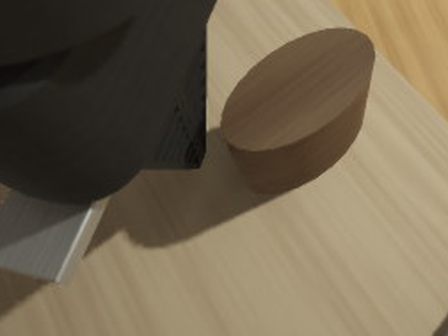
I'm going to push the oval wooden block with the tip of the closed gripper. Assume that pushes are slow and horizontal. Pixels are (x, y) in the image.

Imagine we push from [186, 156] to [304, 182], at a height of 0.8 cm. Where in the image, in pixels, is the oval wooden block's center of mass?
[302, 114]

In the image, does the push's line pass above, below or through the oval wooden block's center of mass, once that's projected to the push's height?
Below it

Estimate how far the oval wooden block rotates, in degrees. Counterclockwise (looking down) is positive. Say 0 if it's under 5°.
40
